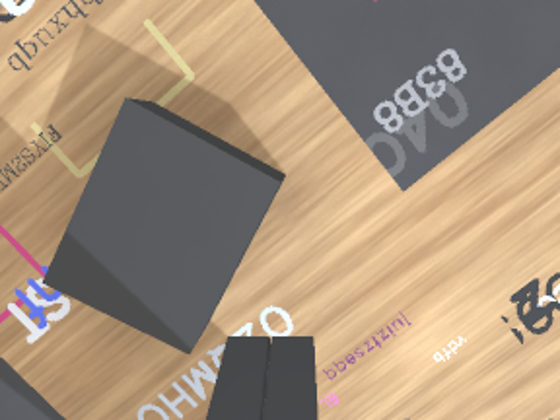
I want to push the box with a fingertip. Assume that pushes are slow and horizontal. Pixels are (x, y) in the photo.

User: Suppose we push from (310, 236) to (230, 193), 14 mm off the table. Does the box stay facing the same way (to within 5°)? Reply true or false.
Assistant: false
